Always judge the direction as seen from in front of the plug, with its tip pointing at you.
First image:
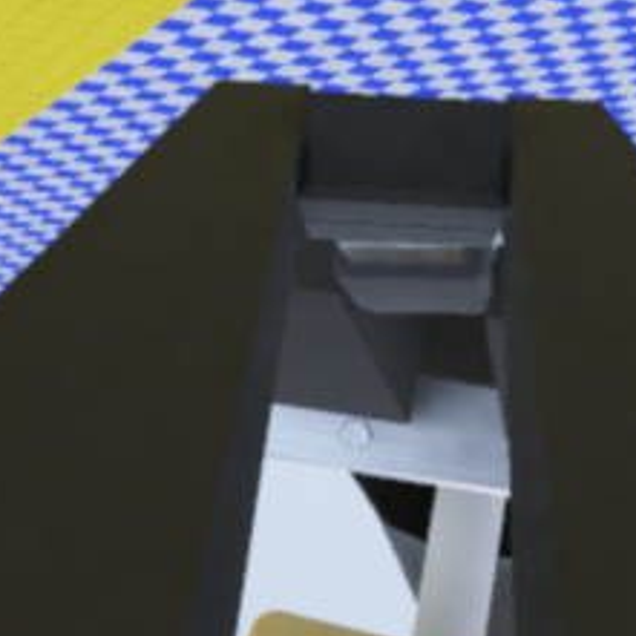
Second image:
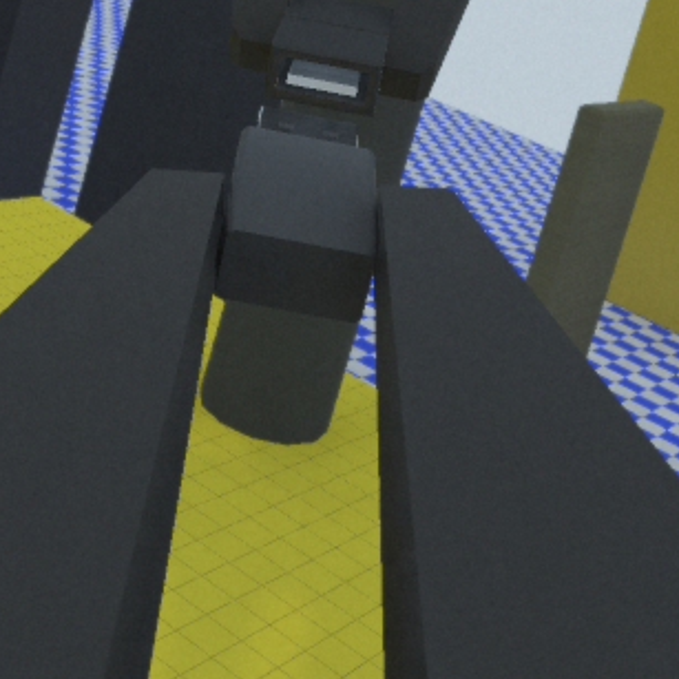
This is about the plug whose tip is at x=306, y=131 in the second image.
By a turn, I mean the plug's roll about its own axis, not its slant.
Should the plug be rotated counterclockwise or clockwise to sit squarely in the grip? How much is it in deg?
7° clockwise
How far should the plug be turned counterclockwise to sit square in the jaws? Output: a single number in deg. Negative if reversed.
-7
